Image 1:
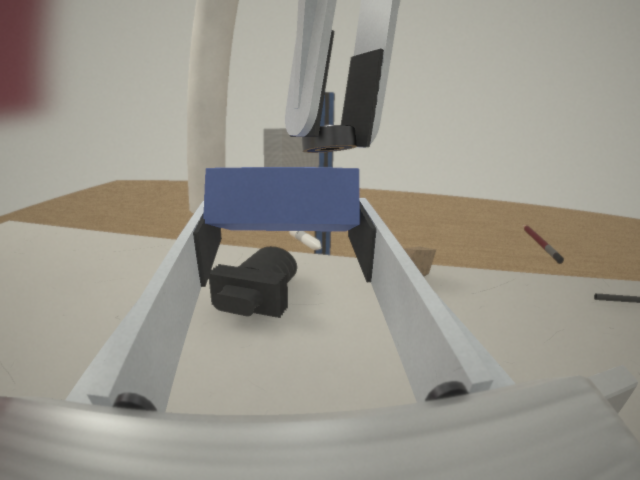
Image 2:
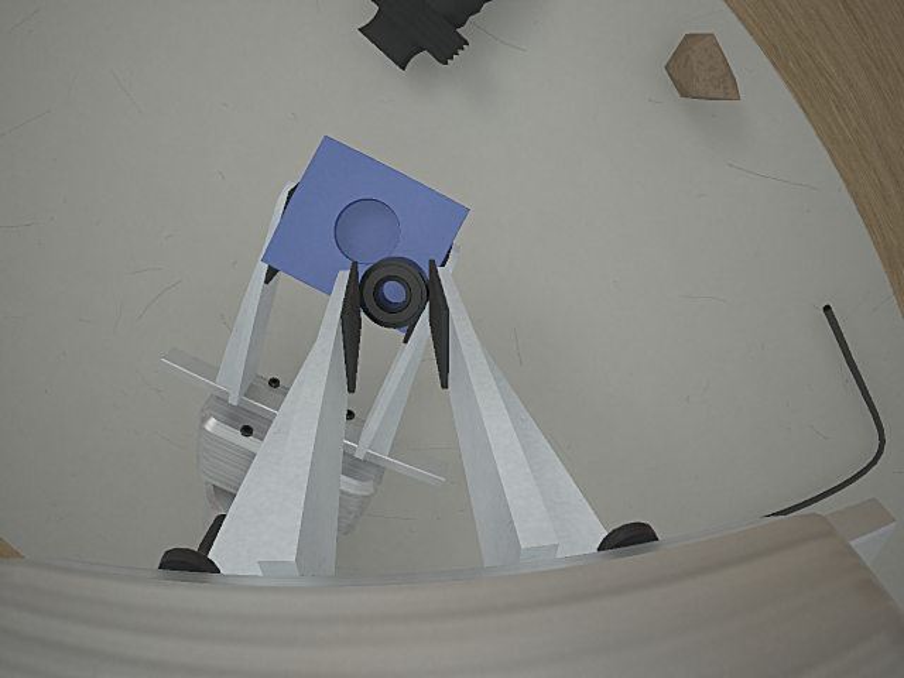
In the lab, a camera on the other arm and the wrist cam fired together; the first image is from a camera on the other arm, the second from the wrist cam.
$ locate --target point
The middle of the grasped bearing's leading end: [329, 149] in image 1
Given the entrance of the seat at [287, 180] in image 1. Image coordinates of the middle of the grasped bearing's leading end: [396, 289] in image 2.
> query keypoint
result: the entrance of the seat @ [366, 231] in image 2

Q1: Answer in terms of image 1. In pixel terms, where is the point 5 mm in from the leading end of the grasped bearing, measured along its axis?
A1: [328, 133]

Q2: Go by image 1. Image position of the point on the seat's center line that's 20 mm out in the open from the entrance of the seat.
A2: [288, 123]

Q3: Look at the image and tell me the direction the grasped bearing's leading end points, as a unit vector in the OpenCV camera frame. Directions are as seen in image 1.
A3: [0.09, 0.99, 0.13]

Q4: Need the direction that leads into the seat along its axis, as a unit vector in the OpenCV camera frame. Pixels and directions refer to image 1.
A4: [-0.01, 1.00, -0.03]

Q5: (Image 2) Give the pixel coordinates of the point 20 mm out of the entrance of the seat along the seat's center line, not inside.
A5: [362, 229]

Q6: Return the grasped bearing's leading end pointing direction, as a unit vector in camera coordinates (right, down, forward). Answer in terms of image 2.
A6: [0.05, -0.27, 0.96]

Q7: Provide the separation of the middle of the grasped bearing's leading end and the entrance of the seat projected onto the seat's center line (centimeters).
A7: 0.8

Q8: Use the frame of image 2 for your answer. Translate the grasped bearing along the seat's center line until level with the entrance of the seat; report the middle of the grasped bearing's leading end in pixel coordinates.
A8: [396, 287]

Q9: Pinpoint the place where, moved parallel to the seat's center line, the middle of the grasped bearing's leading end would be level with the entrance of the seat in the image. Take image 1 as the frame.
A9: [329, 174]

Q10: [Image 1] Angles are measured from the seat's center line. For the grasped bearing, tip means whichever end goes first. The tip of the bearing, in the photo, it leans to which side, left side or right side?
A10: right

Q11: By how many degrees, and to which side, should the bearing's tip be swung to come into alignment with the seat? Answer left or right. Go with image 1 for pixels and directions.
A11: 6 degrees, left

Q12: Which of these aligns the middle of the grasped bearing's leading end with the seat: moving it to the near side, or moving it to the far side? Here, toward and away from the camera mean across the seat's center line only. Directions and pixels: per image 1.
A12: far side

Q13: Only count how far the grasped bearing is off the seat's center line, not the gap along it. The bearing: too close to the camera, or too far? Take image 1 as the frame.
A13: Too close

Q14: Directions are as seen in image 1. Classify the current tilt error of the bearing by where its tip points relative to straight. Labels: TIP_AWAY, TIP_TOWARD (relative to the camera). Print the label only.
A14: TIP_AWAY

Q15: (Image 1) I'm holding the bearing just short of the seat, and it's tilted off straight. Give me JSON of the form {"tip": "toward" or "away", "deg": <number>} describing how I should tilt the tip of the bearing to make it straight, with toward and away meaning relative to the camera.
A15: {"tip": "toward", "deg": 9}

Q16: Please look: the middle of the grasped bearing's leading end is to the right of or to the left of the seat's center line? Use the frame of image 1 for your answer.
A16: right

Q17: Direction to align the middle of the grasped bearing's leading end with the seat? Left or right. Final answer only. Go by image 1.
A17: left

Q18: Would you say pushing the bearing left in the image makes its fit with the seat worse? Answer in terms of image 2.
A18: No

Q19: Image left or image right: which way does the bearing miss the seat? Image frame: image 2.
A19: Image right

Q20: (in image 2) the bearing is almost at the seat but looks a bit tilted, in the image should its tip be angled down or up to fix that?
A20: its tip should be angled down.

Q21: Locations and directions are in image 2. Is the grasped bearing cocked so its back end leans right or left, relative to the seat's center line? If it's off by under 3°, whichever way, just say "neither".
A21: left

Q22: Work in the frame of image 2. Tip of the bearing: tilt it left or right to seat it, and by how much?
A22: Left by 10°
